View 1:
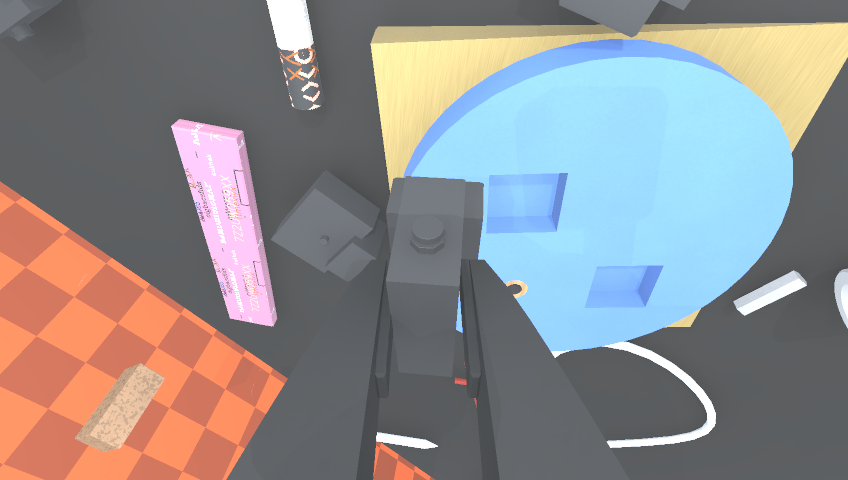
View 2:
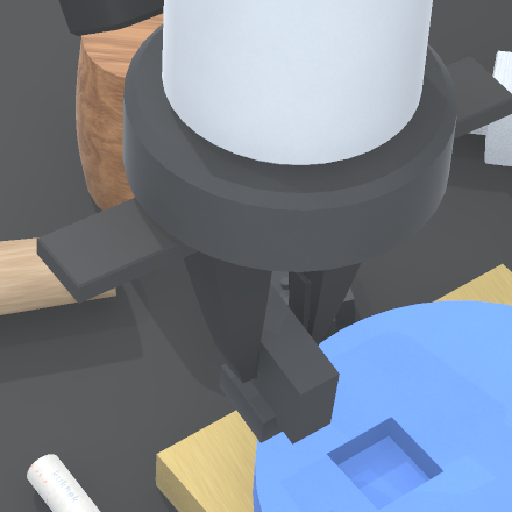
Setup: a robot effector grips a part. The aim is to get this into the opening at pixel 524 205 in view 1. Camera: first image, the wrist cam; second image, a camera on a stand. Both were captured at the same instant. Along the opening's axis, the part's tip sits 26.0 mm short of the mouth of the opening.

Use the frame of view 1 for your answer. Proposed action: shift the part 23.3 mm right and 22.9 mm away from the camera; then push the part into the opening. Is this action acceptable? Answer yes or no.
No. Swing the part's rear end 5 deg right and 7 deg towards the camera, pivoting on its leading end. Turn it 3 deg counterclockwise, as seen from its rear end. Then make that move, and slide it straight in.
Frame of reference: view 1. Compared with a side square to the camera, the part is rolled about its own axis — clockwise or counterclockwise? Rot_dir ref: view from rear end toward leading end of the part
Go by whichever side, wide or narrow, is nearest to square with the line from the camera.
counterclockwise
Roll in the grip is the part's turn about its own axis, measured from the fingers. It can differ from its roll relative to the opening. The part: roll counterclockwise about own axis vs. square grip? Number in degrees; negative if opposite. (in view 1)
0
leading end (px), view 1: x=438, y=209
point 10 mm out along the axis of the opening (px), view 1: x=529, y=225
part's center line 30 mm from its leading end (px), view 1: x=426, y=318
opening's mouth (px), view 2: x=385, y=462
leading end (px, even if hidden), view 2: x=271, y=399
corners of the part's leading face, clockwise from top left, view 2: x=221, y=388, x=281, y=356, x=321, y=410, x=261, y=442
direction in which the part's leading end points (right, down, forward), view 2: [-0.08, 0.58, 0.81]
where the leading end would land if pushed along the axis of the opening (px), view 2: x=266, y=459
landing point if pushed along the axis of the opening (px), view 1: x=438, y=153
